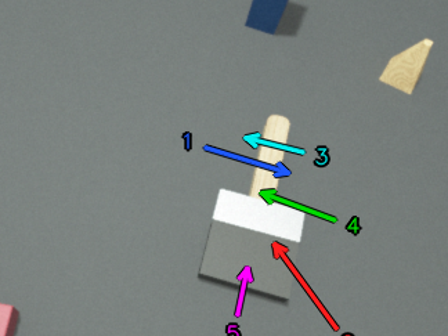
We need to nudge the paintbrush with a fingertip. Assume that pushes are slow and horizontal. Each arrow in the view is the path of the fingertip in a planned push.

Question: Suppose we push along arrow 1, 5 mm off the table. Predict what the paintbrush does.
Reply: It slides, and turns clockwise by about 25° (seen from above).
